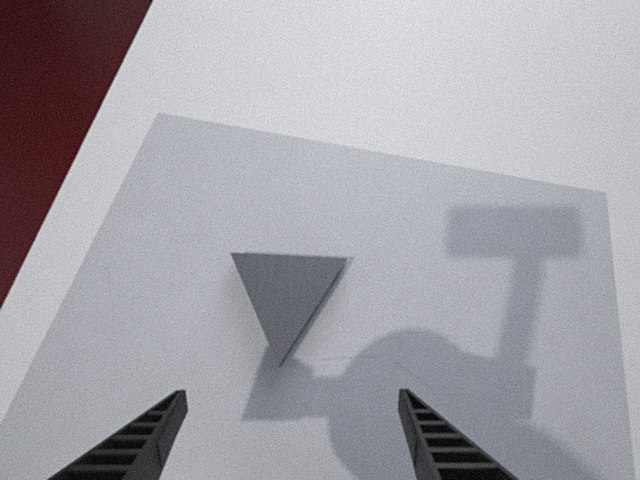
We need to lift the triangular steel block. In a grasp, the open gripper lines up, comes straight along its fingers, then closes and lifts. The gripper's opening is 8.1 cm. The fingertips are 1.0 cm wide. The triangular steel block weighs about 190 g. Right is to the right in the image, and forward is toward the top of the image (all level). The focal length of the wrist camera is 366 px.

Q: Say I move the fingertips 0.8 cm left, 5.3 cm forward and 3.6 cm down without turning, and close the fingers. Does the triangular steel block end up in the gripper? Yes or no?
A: No
